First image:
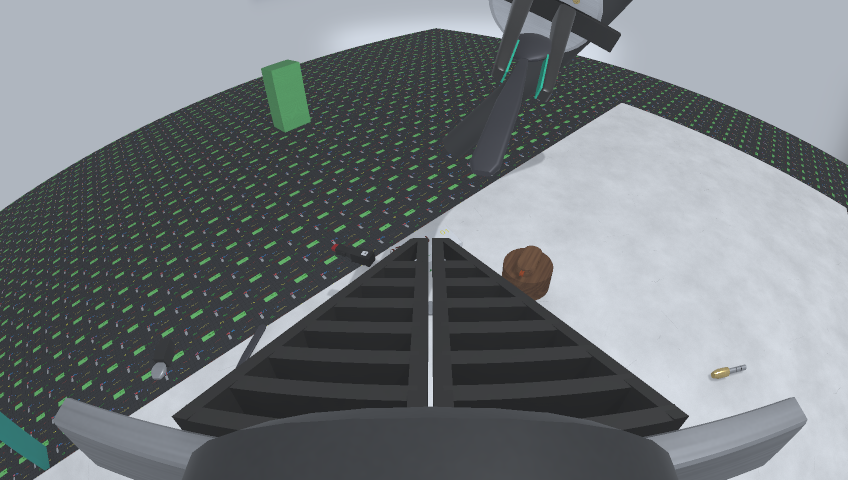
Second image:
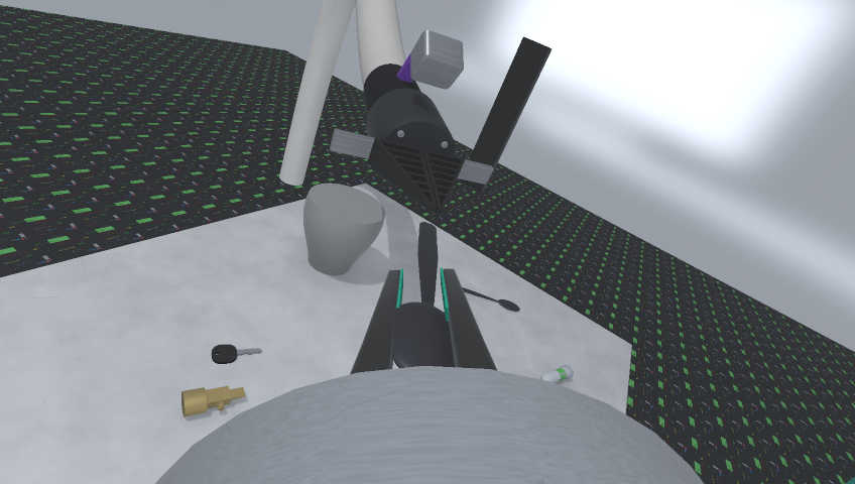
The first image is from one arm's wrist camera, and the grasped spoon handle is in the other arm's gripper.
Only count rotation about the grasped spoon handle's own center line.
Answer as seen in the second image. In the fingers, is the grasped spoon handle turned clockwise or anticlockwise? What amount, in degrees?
21.9 deg clockwise
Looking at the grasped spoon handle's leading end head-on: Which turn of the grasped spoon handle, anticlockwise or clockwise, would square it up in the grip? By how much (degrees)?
21.9 deg clockwise
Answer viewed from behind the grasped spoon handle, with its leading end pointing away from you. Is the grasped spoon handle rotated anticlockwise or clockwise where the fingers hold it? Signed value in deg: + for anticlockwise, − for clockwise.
-21.9
